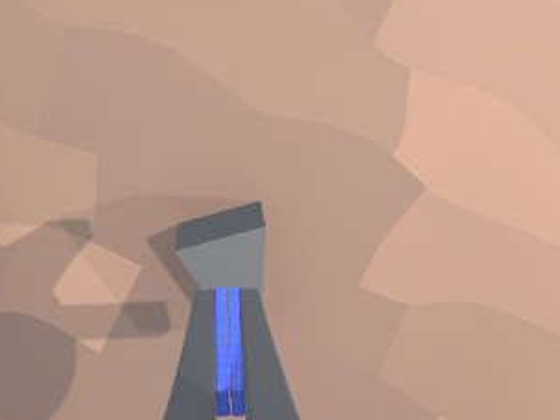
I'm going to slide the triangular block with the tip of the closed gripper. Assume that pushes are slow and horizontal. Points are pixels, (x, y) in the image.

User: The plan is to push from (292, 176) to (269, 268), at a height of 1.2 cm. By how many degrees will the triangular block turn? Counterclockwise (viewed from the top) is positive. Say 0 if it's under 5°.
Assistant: 0
